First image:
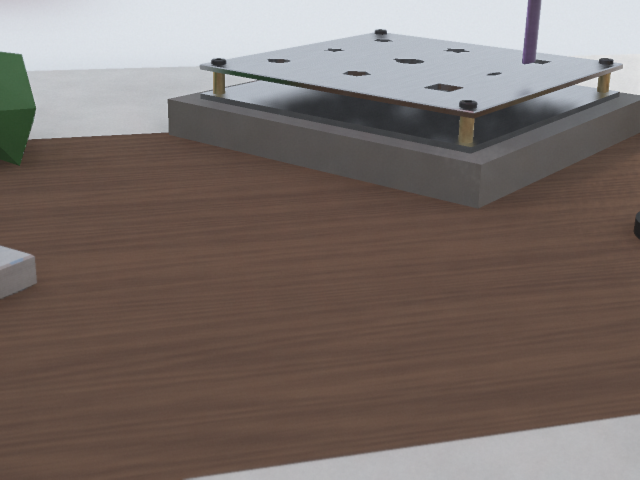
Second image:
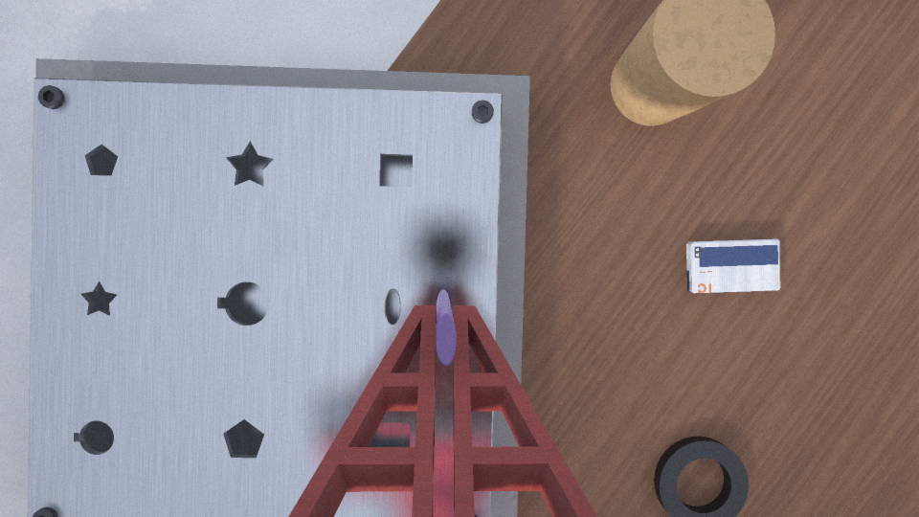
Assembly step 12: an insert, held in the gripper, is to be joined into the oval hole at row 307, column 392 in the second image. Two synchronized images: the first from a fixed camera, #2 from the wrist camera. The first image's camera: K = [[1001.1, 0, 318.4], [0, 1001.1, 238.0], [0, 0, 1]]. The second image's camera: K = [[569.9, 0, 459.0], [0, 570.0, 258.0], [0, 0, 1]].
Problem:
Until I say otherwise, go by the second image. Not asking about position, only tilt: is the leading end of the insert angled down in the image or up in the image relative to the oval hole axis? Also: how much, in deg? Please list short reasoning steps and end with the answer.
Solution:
Leading end at [443, 307]
50 mm back along its center line: [446, 338]
If it were straight, that would be at [442, 335]
The difference has a component of 2.9 px down in the image
At about 5.5 px/mm, that's 2.9 / 5.5 = 0.5 mm
Its back end leans asin(0.5 / 50) = 1° that way, so its leading end points up in the image
So: 1° up
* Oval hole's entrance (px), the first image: [494, 73]
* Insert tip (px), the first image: [528, 62]
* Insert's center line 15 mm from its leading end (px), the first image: [532, 23]
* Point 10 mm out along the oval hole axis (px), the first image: [496, 48]
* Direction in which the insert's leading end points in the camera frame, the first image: [-0.02, 0.93, 0.36]
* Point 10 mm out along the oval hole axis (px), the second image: [388, 311]
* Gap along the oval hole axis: 6.1 mm
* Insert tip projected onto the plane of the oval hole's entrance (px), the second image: [443, 304]
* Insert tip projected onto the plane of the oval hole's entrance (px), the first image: [527, 78]
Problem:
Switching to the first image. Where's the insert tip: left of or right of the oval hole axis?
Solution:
Right
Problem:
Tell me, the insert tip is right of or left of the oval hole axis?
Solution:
Right
